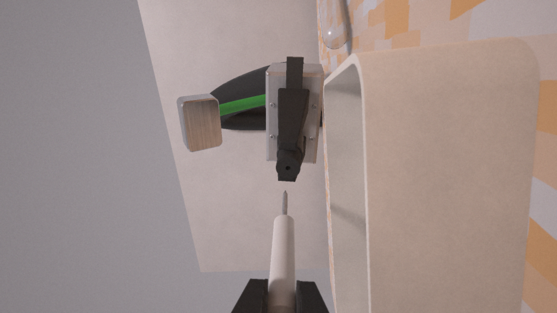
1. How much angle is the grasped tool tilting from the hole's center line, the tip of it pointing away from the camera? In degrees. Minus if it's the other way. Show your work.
If it were straight, the grasped tool would be seen about 36° from end-on
It's seen about 36° from end-on
Its tail end leans 36 - 36 = 0°
=> 0

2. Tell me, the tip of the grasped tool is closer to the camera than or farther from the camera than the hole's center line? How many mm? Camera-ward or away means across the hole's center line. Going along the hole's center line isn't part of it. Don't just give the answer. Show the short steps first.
Tip at (285, 190), hole at (288, 168)
Gap along the axis ≈ 27.0 mm
Pushed straight in, it lands at (288, 167)
Its miss has a component of 0.3 px closer to the camera
Scale that way ≈ 1.22 px/mm
Offset = 0.3 / 1.22 = 0.2 mm
=> 0.2 mm closer

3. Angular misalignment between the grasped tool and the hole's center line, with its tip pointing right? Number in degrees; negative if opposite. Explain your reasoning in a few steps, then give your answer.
Tip at (285, 190)
50 mm back along its center line: (283, 257)
If it were straight, that would be at (277, 256)
The difference has a component of 5.9 px right
At about 2.26 px/mm, that's 5.9 / 2.26 = 2.6 mm
Its tail end leans asin(2.6 / 50) = 3° that way, so its tip points left
=> -3
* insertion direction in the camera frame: [0.09, -0.46, 0.88]
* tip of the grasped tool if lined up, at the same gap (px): (285, 190)
